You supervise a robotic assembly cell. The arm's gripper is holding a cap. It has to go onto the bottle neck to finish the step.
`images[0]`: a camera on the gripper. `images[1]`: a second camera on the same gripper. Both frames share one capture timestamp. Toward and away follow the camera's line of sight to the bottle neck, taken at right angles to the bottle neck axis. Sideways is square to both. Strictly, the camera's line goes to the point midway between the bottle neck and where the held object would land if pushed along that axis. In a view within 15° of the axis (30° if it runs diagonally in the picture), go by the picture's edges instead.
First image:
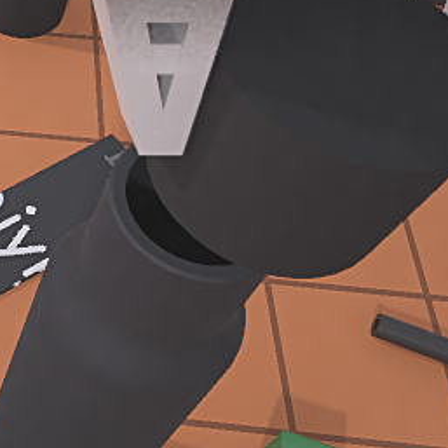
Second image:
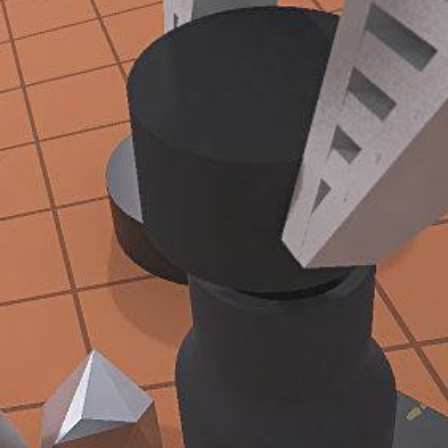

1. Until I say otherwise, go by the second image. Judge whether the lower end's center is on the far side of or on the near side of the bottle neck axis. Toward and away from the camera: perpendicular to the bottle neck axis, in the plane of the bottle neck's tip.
Near side

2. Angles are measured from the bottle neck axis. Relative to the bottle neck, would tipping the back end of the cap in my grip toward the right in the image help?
No

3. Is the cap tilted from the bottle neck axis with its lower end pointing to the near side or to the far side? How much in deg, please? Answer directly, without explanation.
Far side, 3 deg
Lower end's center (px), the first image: x=262, y=174
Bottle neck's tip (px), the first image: x=200, y=200
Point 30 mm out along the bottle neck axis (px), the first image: x=289, y=46
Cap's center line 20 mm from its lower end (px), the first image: x=347, y=63
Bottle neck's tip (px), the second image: x=276, y=247
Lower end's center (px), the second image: x=256, y=207
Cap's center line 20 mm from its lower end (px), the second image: x=256, y=85
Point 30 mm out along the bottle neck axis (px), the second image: x=270, y=67
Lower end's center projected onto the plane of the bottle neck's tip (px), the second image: x=259, y=269
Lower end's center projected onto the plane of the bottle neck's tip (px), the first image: x=229, y=224

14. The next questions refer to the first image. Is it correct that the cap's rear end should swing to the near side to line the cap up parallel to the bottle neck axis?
Yes

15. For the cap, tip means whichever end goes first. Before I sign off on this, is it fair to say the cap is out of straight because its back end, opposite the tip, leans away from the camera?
Yes
